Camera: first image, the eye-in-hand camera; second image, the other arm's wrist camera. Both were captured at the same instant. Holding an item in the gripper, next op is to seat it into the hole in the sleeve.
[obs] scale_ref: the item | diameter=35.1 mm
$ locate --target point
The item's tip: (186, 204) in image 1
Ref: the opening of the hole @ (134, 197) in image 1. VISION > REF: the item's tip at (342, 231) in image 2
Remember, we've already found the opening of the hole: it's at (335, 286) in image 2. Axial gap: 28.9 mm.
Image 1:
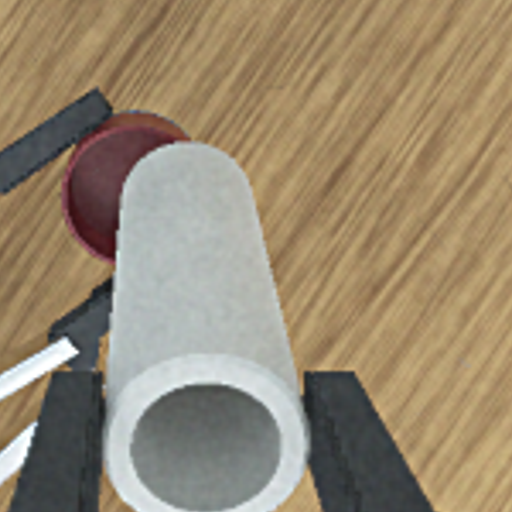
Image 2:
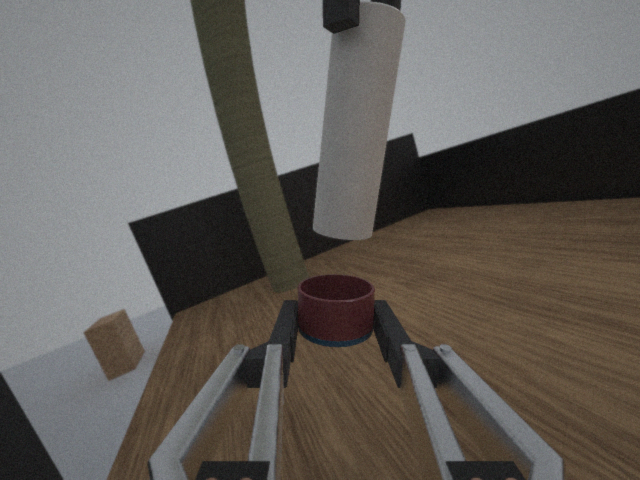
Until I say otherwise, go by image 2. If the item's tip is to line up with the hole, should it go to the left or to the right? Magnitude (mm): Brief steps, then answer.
Leading end at (342, 231), hole at (335, 286)
Gap along the axis ≈ 28.9 mm
Pushed straight in, it lands at (341, 277)
Its miss has a component of 5.4 px to the right
Scale that way ≈ 1.7 px/mm
Offset = 5.4 / 1.7 = 3.2 mm
So: 3.2 mm left
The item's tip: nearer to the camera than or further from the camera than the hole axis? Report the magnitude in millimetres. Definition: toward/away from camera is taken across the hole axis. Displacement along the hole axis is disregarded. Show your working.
Image 2: leading end at (342, 231), hole at (335, 286)
Image 1: leading end at (186, 204), hole at (134, 197)
Let g be the gap along the axis, d the offset away from image 2's camera, and s the offset to the right in image 2
s ≈ 3.2 mm
In image 2 it looks 32.3 mm out along the axis: 0.94 g + 0.35 d = 32.3
In image 1 it looks 14.1 mm across the axis (right is positive): 0.82 d + 0.58 s = 14.1
Solving: g = 28.8 mm, d = 14.9 mm
So: 14.9 mm further
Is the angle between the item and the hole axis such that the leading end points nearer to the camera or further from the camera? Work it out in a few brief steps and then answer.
If it were straight, the item would be seen about 80° from end-on
It's seen about 76° from end-on
Its back end leans 80 - 76 = 4° nearer to the camera, so its leading end points further from the camera
So: Further
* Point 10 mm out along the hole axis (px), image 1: (133, 206)
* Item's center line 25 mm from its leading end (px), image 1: (190, 243)
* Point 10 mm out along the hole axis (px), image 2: (336, 269)
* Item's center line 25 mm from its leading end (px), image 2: (347, 188)
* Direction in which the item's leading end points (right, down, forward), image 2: [-0.10, 0.95, 0.29]
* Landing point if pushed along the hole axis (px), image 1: (183, 179)
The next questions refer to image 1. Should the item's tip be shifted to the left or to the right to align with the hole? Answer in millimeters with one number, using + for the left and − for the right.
14.5
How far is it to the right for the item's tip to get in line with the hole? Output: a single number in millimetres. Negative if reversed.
-14.5
